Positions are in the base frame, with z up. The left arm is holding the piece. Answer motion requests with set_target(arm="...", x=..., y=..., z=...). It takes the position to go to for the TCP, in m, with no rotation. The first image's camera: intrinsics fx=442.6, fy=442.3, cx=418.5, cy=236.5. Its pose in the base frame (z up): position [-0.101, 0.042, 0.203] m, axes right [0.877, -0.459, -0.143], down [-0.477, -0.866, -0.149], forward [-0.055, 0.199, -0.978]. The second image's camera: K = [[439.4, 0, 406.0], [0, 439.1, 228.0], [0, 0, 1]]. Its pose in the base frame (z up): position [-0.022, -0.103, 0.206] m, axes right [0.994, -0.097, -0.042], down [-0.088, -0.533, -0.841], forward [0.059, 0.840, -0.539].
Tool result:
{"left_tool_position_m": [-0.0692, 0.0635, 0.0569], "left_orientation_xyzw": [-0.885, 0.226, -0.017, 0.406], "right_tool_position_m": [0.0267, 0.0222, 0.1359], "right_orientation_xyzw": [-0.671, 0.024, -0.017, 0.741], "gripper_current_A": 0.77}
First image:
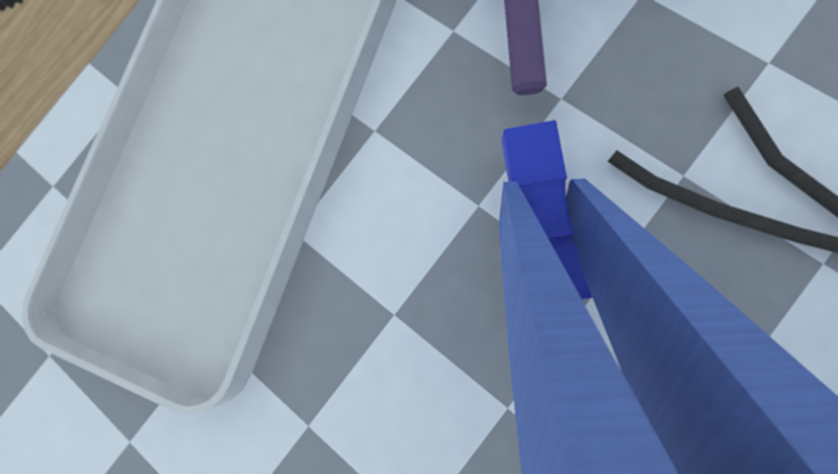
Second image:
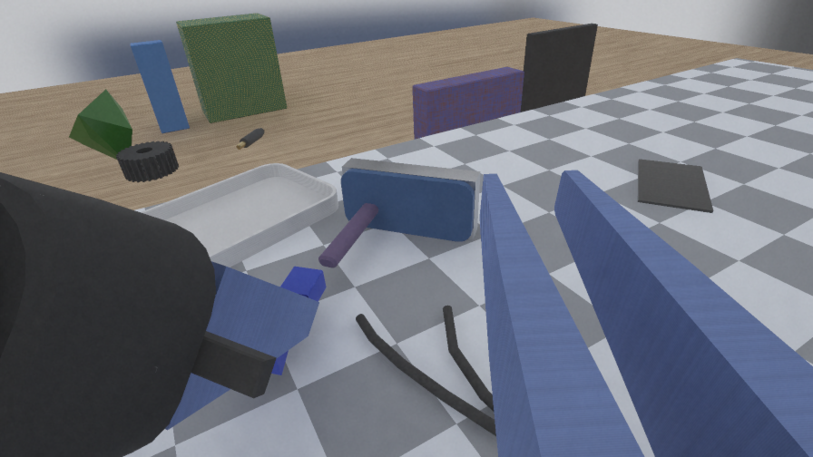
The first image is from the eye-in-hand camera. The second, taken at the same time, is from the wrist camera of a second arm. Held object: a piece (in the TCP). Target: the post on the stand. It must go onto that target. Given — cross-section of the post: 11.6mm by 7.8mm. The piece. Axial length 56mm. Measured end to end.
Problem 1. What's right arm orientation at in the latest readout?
[-0.671, 0.024, -0.017, 0.741]

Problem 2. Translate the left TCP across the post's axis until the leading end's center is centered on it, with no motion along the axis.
set_target(arm="left", x=-0.0674, y=0.0627, z=0.0562)

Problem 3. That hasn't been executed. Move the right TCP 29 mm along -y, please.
set_target(arm="right", x=0.0267, y=-0.0068, z=0.1359)
